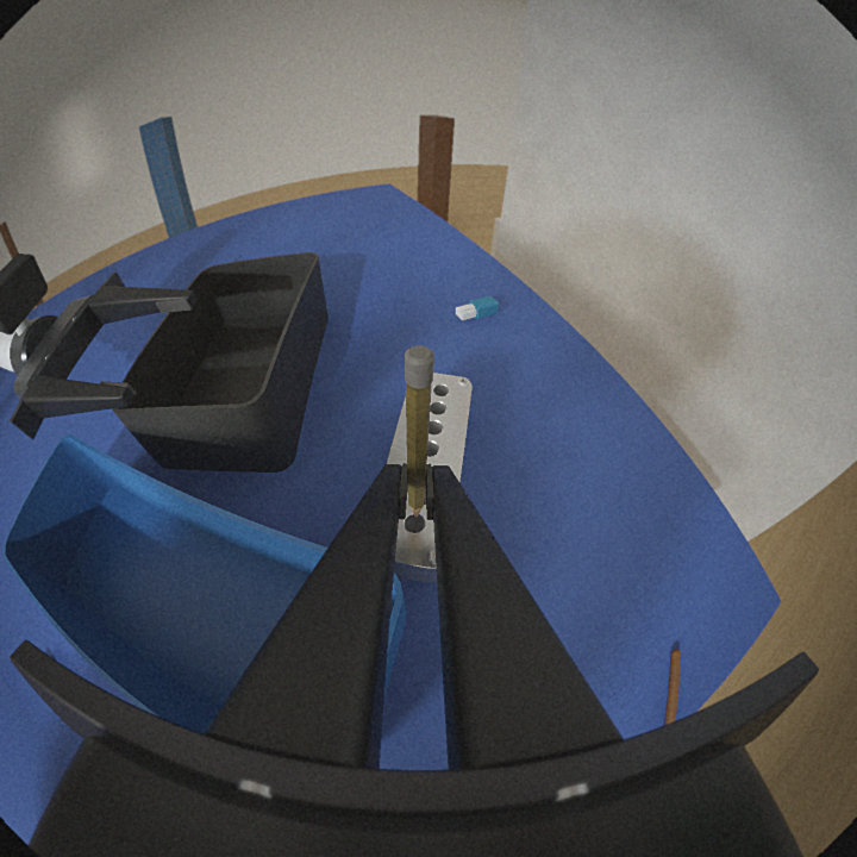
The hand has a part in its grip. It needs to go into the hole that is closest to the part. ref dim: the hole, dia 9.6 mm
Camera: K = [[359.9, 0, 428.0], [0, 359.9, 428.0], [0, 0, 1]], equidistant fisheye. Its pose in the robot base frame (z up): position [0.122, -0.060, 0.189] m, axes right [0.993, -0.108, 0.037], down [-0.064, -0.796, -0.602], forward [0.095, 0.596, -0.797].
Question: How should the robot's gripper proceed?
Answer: It's lined up and straight, so slide it straight in.
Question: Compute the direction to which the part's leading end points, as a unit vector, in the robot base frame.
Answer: [0.00, 0.00, -1.00]
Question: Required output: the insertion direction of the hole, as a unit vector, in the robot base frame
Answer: [0.00, 0.00, -1.00]
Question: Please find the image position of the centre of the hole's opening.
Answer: (414, 523)
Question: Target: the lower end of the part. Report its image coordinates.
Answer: (416, 518)
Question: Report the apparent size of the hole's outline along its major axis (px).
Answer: 20
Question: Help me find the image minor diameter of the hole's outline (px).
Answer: 19
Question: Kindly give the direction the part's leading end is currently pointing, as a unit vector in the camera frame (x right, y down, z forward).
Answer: [-0.04, 0.61, 0.80]
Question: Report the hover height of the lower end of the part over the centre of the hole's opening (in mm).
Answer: 5
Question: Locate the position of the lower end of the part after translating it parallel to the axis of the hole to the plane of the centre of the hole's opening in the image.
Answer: (416, 522)
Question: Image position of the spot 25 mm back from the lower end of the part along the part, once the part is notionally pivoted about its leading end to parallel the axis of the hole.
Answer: (416, 493)
